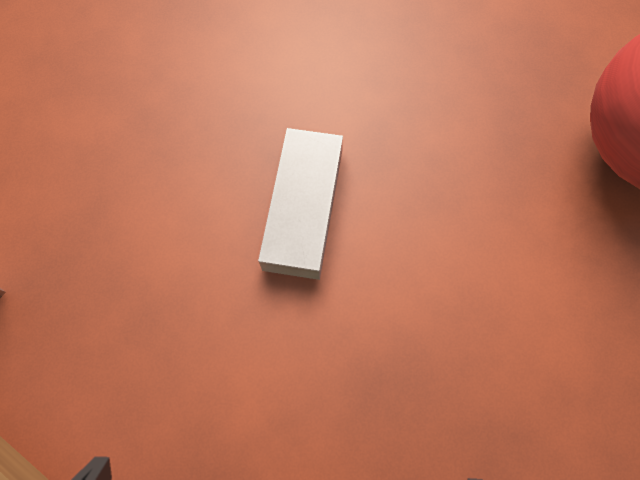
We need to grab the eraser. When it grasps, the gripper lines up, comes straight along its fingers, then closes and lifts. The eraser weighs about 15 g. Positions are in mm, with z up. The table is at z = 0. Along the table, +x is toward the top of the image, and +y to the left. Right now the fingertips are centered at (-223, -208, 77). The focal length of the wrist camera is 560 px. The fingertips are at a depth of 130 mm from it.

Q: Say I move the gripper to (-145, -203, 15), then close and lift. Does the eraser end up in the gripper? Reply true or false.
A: false

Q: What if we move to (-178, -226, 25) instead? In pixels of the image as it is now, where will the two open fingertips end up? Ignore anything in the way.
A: (234, 323) and (473, 335)

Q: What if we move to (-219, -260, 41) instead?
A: (332, 450) and (616, 466)
